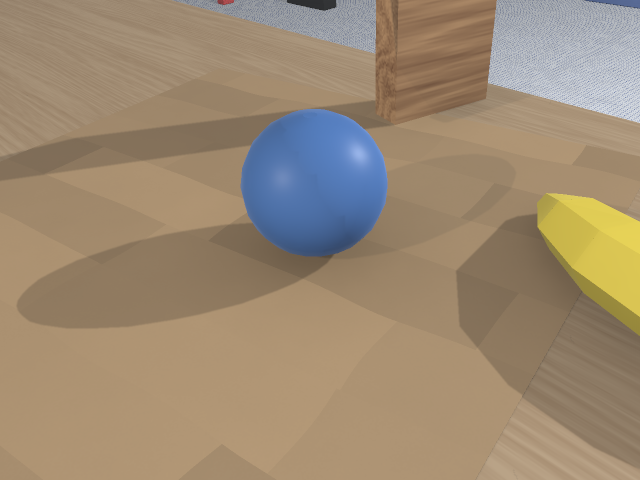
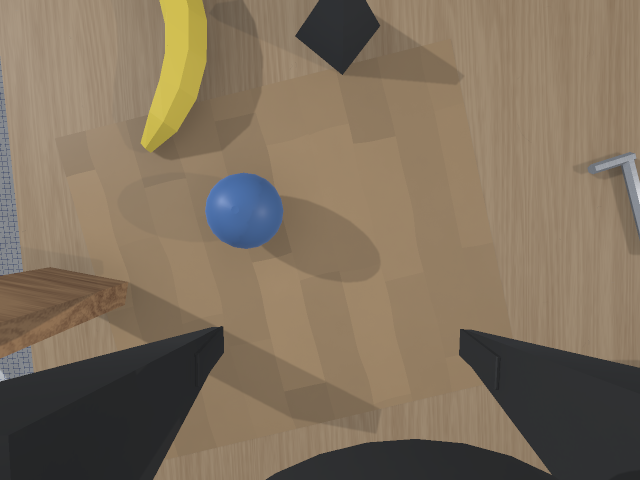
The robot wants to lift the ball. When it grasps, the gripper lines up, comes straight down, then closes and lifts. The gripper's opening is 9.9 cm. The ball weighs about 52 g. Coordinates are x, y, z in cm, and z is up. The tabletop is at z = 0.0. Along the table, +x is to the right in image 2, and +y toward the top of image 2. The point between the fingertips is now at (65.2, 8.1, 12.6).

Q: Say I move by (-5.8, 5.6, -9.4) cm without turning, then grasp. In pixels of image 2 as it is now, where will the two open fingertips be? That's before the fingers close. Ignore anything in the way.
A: (183, 212) and (321, 214)

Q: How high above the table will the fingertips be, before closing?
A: 3.2 cm

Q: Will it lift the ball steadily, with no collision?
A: Yes

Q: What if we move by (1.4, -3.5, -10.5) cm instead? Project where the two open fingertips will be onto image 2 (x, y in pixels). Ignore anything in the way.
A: (285, 329) and (412, 331)

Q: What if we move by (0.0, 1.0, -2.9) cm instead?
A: (241, 298) and (433, 300)

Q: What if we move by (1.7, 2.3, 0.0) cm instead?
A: (263, 286) and (501, 288)

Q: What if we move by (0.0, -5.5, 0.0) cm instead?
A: (226, 463) and (455, 465)

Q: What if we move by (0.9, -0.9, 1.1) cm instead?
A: (238, 374) and (493, 376)

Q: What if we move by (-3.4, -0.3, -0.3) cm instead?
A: (147, 343) and (376, 345)

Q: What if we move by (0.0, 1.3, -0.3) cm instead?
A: (225, 305) and (456, 308)
